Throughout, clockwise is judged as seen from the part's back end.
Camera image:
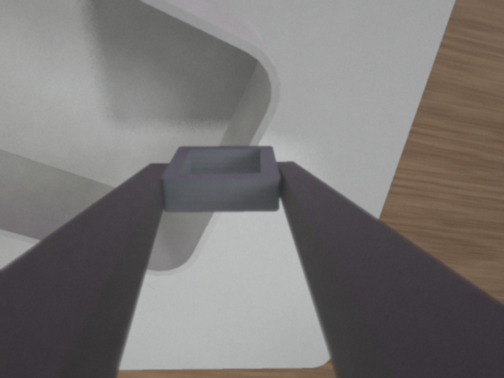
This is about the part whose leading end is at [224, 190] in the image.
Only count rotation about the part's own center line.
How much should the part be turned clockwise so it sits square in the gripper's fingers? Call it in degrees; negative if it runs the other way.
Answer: -3.4
